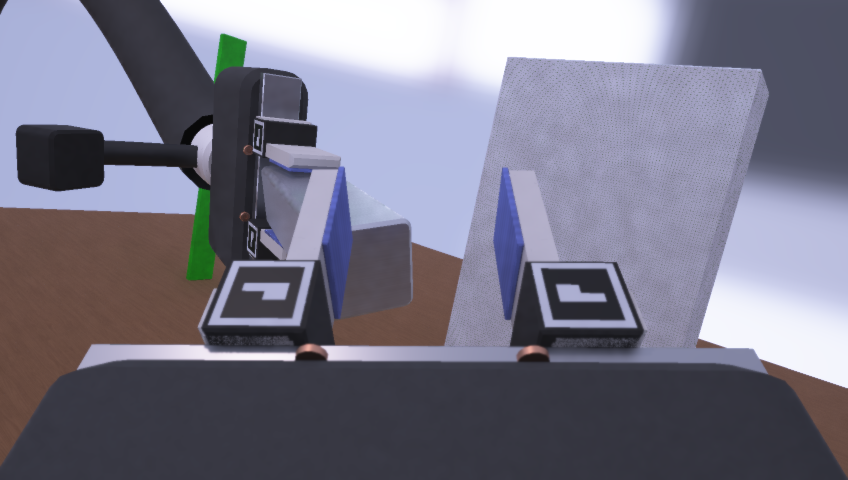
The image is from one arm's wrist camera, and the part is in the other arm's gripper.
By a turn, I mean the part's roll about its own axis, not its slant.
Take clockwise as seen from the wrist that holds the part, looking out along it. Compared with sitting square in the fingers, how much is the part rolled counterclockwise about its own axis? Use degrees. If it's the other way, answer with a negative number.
-10
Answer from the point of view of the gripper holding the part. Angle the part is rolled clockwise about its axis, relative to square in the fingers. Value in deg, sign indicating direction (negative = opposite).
+10
